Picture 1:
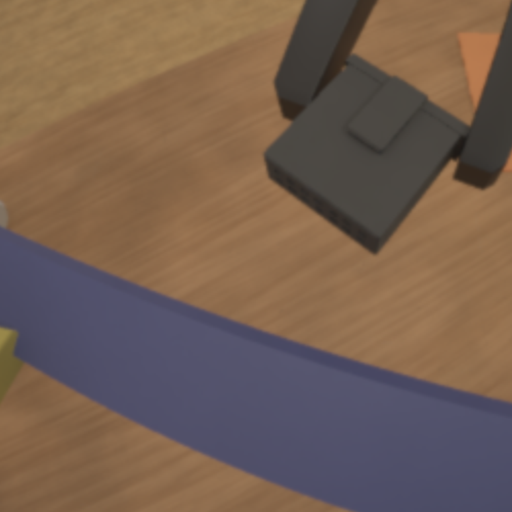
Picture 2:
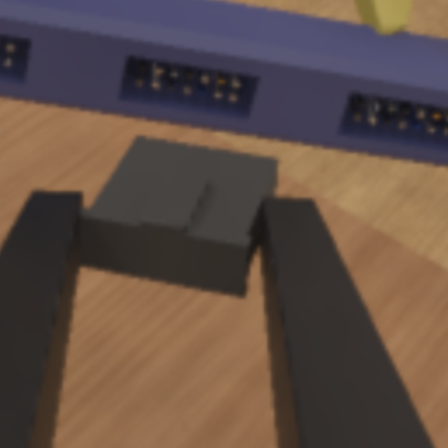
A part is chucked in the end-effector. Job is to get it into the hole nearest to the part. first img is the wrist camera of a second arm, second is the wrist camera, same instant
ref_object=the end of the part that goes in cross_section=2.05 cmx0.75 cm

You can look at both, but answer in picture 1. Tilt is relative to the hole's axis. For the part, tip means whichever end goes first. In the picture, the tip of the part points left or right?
left
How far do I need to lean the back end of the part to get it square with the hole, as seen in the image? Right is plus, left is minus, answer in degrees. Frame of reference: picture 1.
-18.1°
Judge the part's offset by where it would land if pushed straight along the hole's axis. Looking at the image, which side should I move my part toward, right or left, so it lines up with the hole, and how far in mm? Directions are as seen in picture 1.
Right, 1.3 mm
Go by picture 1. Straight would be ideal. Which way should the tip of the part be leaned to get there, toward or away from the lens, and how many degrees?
Toward the lens, 4.1°
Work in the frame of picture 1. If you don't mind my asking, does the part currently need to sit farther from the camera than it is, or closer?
closer
